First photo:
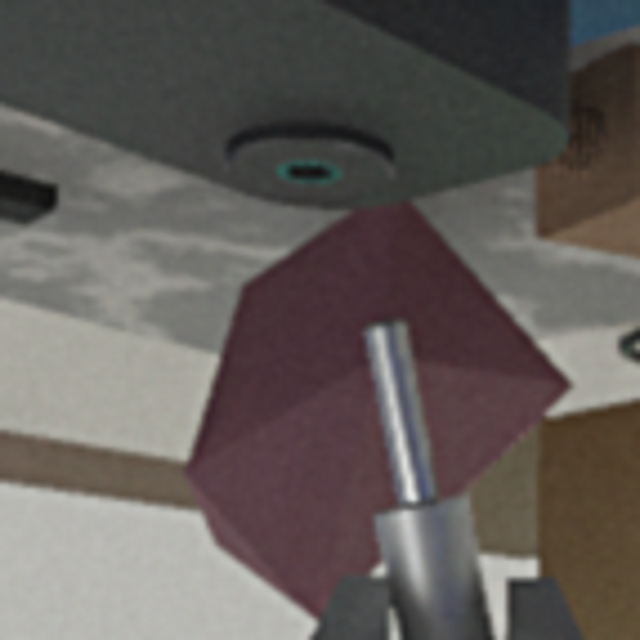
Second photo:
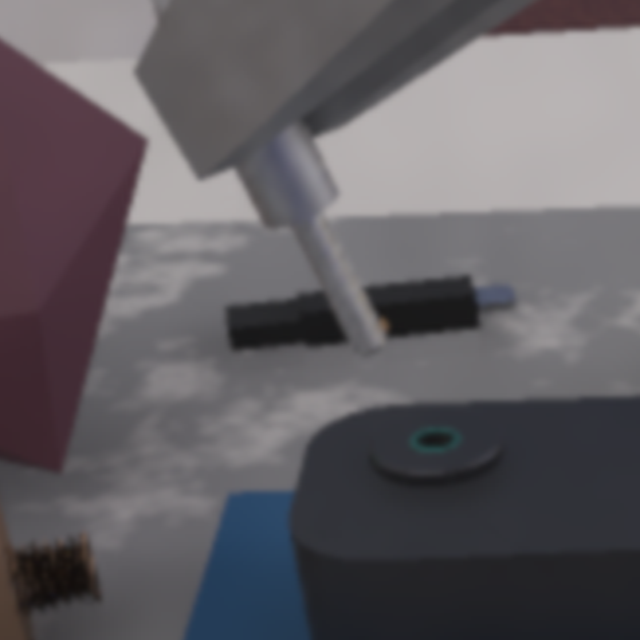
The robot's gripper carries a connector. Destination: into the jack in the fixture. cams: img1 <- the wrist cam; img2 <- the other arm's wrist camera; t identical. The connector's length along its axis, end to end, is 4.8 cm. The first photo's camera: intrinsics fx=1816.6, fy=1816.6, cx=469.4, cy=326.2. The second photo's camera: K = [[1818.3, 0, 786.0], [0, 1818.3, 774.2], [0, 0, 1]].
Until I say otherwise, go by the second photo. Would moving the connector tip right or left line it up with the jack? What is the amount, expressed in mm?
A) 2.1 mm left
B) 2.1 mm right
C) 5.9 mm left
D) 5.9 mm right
D
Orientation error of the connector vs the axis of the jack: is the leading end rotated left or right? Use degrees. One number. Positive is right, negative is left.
18
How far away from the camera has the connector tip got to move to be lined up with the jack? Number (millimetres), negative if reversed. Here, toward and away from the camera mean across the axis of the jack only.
5.1
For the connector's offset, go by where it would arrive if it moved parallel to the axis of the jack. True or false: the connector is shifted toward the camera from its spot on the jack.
True
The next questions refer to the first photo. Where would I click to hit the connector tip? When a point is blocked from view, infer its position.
x=384, y=322
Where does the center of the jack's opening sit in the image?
x=309, y=172
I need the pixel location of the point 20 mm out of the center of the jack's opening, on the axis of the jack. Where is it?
x=301, y=369
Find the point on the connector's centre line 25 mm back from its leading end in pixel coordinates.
x=435, y=576
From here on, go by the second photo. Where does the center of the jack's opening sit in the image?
x=435, y=439
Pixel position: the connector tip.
x=372, y=348
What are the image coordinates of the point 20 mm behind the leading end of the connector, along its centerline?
x=292, y=191
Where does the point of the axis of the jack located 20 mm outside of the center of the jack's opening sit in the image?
x=416, y=287
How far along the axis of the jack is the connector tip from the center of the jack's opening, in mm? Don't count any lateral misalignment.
15.1 mm
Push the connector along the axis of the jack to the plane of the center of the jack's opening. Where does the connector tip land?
x=389, y=464
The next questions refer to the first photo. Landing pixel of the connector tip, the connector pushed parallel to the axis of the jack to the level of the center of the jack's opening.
x=388, y=174
